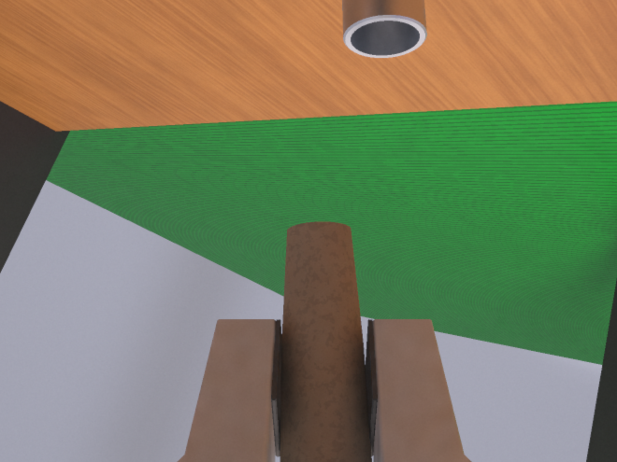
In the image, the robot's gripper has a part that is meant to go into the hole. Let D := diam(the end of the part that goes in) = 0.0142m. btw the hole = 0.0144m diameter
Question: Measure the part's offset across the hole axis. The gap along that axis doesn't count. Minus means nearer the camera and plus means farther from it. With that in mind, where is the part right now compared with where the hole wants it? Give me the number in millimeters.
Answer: -1.9 mm
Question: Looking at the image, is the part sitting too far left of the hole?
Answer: Yes
